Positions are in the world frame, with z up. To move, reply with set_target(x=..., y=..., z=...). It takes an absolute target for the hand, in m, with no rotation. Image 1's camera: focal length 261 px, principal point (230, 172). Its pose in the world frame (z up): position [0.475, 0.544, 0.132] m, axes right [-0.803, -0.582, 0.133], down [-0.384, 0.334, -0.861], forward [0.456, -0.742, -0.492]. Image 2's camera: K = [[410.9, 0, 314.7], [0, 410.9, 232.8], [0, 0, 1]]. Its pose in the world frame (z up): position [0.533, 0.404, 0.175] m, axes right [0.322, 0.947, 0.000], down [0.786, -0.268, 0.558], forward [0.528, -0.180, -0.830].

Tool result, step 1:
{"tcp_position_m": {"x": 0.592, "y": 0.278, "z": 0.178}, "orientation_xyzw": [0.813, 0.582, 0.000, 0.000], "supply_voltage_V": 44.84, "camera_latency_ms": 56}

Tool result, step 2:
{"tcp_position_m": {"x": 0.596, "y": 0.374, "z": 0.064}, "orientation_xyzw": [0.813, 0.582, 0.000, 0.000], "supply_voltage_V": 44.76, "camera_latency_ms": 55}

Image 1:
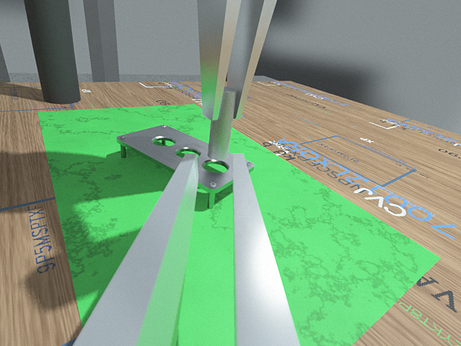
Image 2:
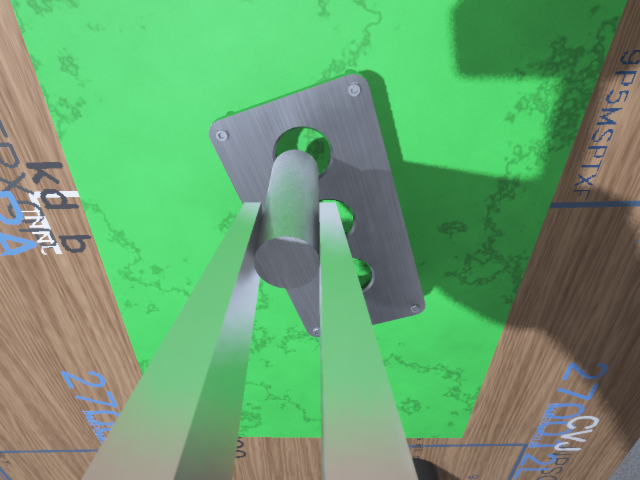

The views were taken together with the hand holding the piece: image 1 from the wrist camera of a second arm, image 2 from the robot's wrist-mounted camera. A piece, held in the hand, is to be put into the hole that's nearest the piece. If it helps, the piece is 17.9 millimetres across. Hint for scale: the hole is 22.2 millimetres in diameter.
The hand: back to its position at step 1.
set_target(x=0.592, y=0.278, z=0.178)
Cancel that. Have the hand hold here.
set_target(x=0.596, y=0.374, z=0.064)
